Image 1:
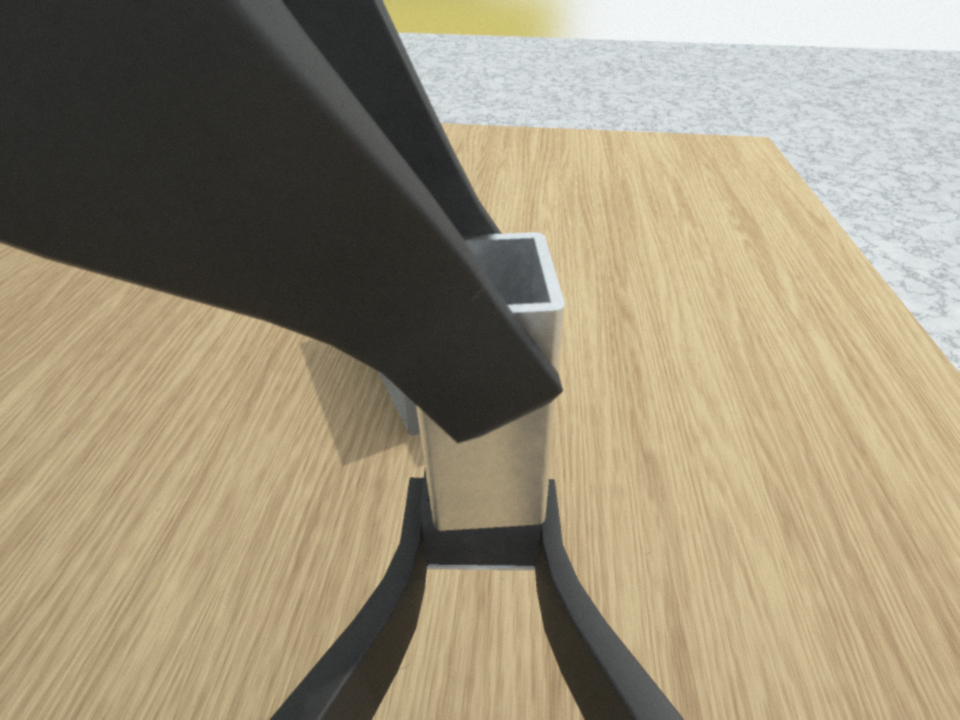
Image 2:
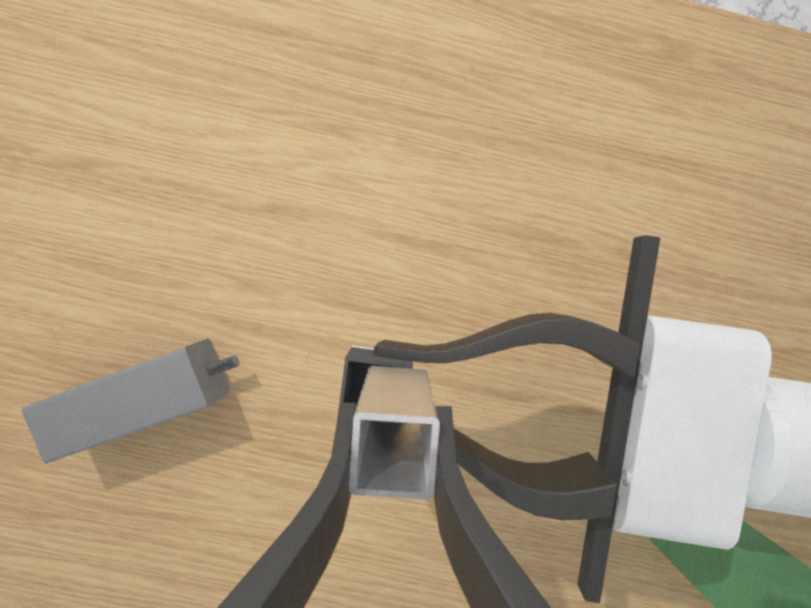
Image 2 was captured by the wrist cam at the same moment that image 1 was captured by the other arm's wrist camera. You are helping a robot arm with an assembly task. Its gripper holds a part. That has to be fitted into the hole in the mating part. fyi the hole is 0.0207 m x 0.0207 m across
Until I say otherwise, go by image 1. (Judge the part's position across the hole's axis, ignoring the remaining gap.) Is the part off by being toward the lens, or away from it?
Toward the lens, 7 mm.

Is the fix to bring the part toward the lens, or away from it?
Away from the lens, 7 mm.

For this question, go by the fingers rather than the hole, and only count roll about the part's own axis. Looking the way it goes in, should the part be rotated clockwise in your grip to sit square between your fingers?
No

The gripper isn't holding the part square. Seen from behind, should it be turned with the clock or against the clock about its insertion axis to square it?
It should be turned against the clock.

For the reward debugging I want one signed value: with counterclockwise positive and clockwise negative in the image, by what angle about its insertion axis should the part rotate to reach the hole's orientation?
-4°

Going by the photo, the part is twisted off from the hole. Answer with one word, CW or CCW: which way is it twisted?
CCW
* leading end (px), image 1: (486, 480)
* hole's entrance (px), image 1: (482, 459)
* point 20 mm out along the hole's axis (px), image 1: (483, 388)
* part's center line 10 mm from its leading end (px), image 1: (485, 446)
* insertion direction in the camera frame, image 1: [-0.01, 0.76, 0.65]
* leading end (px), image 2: (396, 397)
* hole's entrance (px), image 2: (374, 394)
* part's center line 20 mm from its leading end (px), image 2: (395, 417)
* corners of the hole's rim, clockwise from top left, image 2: (348, 360), (409, 368), (400, 427), (340, 420)
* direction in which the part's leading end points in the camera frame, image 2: [-0.01, -0.09, 1.00]
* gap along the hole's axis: 0.3 cm
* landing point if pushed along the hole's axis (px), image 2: (396, 394)
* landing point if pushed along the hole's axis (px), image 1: (486, 489)
